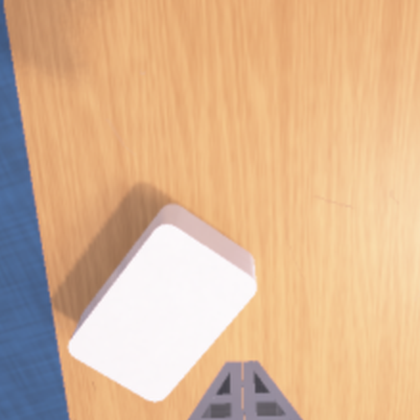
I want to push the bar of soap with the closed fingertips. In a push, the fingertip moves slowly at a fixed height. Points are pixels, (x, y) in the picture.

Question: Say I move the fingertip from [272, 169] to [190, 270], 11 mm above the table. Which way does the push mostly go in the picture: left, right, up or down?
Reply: down

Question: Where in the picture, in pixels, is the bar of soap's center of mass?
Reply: [163, 304]

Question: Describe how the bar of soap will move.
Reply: It slides along with almost no turn.
